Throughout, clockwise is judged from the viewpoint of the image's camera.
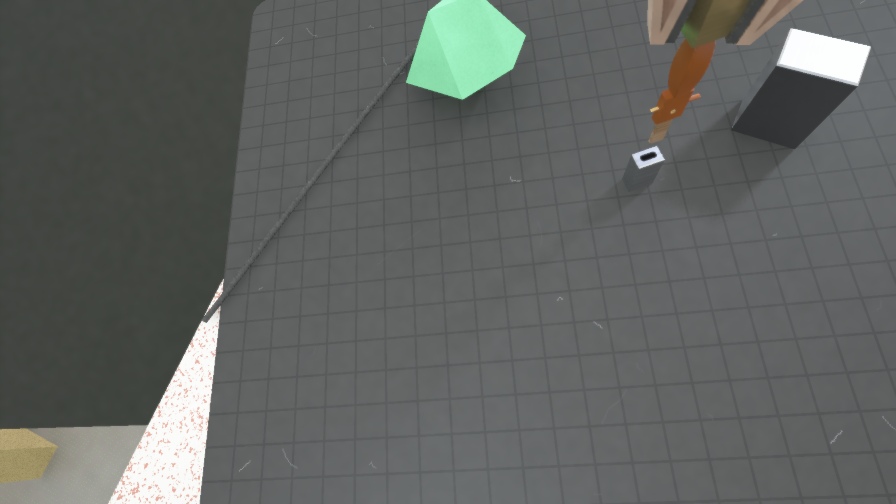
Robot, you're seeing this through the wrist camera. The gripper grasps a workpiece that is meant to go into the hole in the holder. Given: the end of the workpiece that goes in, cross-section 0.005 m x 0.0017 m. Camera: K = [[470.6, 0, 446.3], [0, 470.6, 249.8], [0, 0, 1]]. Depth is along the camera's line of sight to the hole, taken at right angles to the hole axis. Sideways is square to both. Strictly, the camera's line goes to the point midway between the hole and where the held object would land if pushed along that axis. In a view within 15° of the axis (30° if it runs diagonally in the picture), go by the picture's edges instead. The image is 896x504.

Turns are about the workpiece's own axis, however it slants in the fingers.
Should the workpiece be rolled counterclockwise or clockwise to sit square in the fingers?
Clockwise
